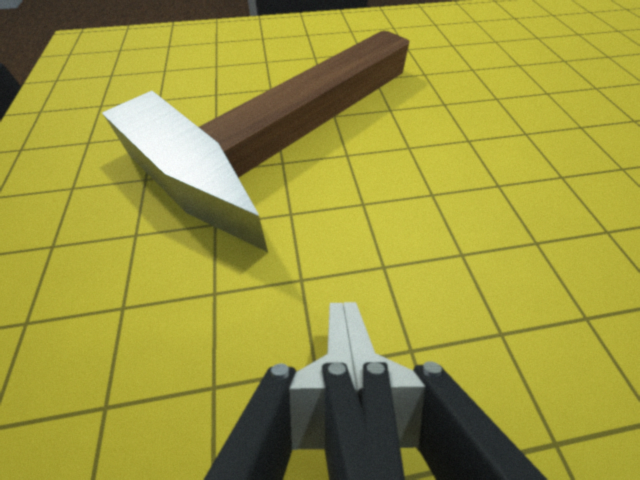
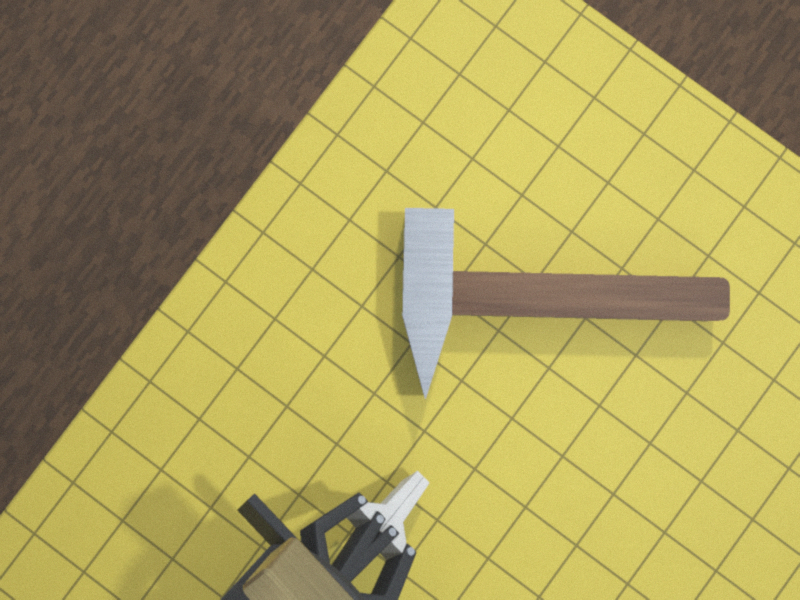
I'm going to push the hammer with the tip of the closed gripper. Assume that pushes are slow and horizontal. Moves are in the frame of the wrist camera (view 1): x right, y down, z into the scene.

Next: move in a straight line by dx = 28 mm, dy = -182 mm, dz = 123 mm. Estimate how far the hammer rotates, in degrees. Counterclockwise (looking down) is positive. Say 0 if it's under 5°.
12

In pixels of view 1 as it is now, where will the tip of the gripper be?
[367, 52]

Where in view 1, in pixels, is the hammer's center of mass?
[196, 154]

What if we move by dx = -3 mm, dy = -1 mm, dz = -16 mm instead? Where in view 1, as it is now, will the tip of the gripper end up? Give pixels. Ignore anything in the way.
[337, 334]

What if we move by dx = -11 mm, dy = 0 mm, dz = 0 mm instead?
[315, 325]

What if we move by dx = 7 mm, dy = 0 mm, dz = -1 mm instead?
[361, 326]

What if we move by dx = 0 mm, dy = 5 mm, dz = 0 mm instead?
[342, 338]

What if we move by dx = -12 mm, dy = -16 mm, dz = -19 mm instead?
[311, 294]

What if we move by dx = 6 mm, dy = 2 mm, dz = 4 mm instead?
[356, 328]

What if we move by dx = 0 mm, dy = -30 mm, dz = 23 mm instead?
[339, 249]
